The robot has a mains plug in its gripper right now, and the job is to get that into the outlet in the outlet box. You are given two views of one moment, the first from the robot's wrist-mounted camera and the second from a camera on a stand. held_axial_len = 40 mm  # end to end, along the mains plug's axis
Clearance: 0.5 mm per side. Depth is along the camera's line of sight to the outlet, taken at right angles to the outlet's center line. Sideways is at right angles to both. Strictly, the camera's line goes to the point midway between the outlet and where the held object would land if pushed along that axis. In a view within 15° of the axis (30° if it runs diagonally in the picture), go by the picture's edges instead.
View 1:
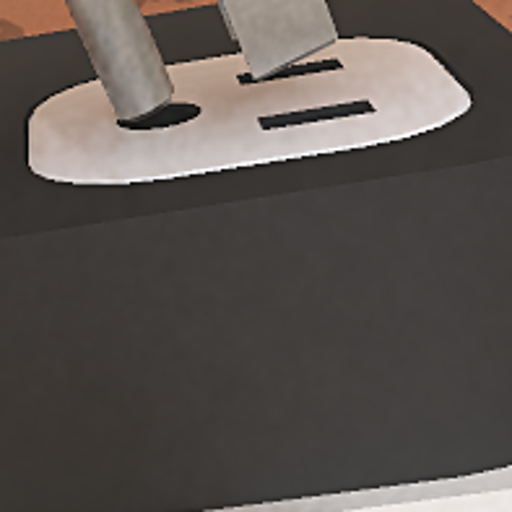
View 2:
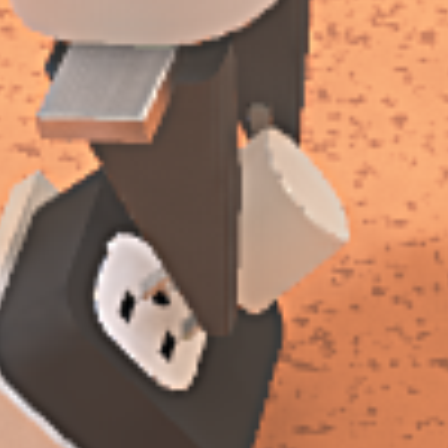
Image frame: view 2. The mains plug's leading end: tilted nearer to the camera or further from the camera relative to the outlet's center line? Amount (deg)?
nearer, 16 degrees
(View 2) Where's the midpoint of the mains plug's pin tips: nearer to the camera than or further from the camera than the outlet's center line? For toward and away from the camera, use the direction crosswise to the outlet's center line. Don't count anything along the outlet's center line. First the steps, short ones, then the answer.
View 2: leading end at [161, 301], outlet at [152, 311]
View 1: leading end at [219, 73], outlet at [234, 103]
Let g be the gap along the axis, d the offset away from view 2's camera, and s the offset downward in view 2
s ≈ -0.8 mm
In view 2 it looks 2.5 mm out along the axis: 0.83 g + 0.55 d = 2.5
In view 1 it looks -1.0 mm across the axis (right is positive): -0.94 d + 0.33 s = -1.0
Solving: g = 2.5 mm, d = 0.8 mm
Answer: further
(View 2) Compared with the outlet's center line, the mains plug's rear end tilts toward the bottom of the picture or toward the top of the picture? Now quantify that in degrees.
up, 7 degrees
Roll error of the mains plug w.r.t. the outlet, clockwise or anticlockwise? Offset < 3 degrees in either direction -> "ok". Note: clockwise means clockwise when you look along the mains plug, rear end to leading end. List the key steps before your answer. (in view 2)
Across its leading end, its midline runs from [138, 279] to [183, 324]
Matched to the outlet, that would run from [138, 279] to [183, 324]
So it's rolled about 0°
Answer: ok
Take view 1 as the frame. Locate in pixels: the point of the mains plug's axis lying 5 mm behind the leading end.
[193, 11]
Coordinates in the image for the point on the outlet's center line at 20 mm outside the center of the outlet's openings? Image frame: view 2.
[222, 268]
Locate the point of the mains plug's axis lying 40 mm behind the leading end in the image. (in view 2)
[307, 184]
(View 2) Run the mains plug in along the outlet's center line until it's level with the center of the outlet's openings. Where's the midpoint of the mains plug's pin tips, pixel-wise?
[152, 307]
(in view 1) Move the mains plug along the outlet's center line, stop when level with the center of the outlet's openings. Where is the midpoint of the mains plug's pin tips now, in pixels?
[221, 107]
